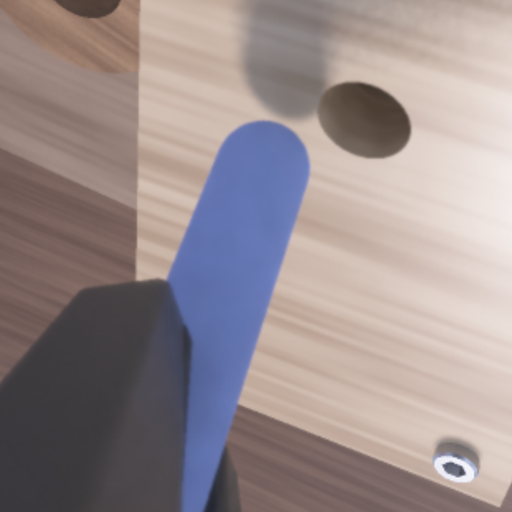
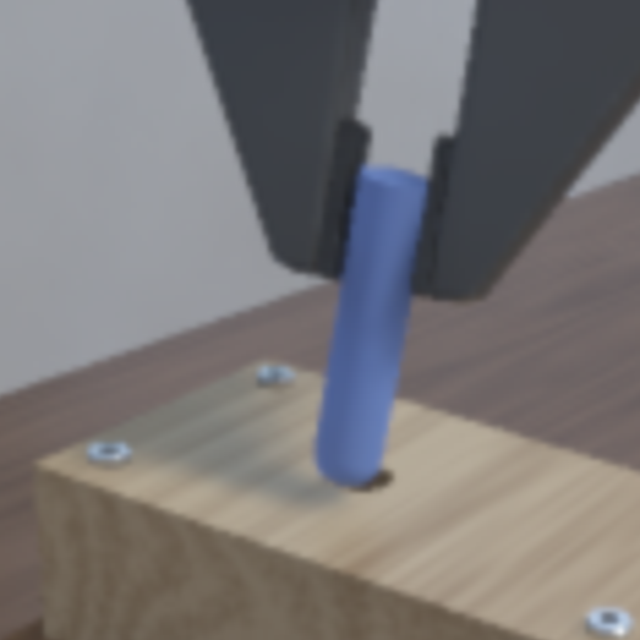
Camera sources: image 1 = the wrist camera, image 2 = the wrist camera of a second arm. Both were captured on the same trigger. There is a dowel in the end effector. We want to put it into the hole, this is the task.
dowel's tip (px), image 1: (274, 134)
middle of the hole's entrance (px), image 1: (363, 121)
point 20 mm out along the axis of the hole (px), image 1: (271, 313)
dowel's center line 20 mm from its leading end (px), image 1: (196, 351)
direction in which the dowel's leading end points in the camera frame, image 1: [0.27, -0.68, 0.68]
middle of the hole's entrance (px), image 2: (359, 476)
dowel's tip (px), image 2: (342, 483)
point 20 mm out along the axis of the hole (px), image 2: (364, 303)
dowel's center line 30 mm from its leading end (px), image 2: (391, 209)
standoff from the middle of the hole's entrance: 2.2 mm
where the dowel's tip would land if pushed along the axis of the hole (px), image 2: (342, 502)
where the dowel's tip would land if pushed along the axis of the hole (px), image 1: (284, 117)
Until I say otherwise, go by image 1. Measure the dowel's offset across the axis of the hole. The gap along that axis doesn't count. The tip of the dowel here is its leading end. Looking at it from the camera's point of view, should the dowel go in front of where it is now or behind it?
front
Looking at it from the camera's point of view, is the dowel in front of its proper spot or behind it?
behind
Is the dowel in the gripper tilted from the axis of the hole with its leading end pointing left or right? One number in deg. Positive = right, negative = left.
-7
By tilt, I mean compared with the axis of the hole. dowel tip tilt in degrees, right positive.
-7
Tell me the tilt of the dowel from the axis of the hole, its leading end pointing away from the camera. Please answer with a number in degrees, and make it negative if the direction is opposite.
-4
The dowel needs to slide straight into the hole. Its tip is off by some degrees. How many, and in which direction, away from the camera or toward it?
4 degrees, toward the camera.
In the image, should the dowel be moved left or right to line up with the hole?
Right
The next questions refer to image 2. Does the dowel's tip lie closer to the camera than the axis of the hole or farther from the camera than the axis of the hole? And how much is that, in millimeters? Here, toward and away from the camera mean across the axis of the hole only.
closer, 6.5 mm
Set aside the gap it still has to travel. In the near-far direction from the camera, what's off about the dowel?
It's too near the camera.
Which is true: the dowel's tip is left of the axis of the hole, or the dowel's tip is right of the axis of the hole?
left
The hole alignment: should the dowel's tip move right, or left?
right
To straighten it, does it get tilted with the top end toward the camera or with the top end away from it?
Top toward
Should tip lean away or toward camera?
away
